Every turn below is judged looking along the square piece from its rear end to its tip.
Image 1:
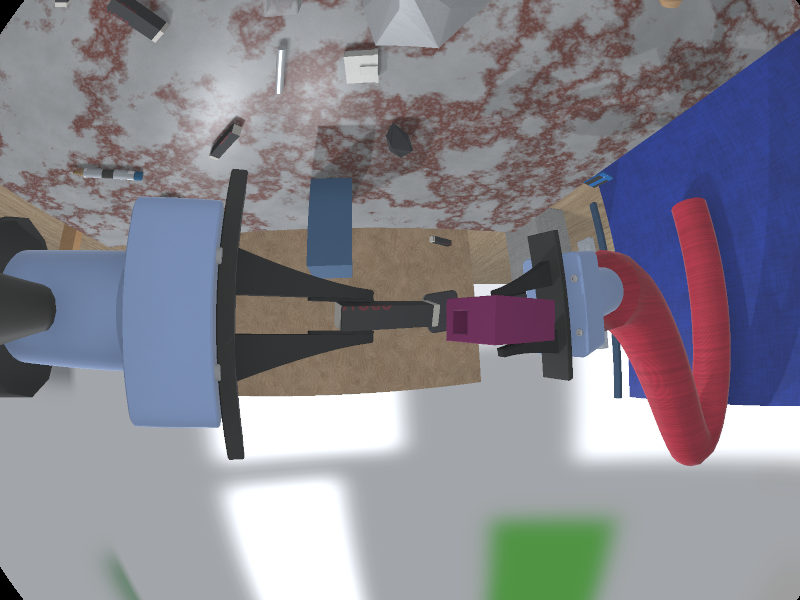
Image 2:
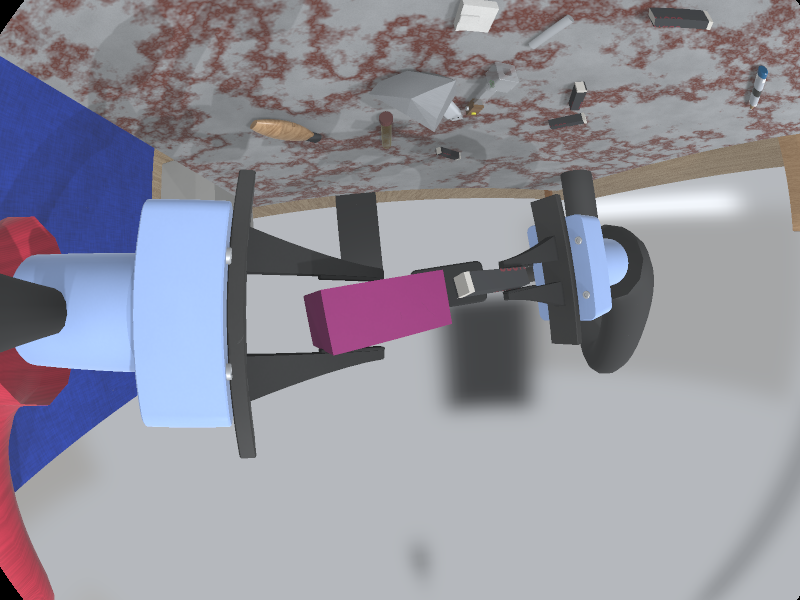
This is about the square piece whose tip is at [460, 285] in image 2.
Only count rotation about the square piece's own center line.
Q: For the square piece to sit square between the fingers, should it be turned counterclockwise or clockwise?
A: counterclockwise
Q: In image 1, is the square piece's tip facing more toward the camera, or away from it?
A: away
